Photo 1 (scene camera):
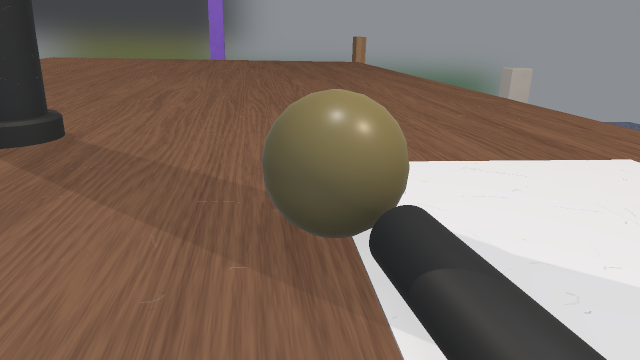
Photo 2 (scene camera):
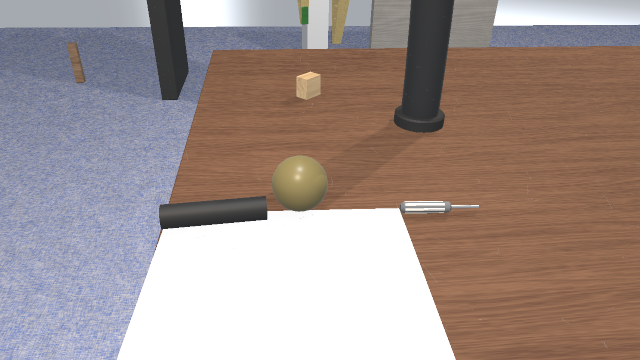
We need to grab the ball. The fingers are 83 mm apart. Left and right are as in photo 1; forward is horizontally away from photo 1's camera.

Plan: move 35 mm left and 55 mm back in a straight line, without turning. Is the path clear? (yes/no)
yes
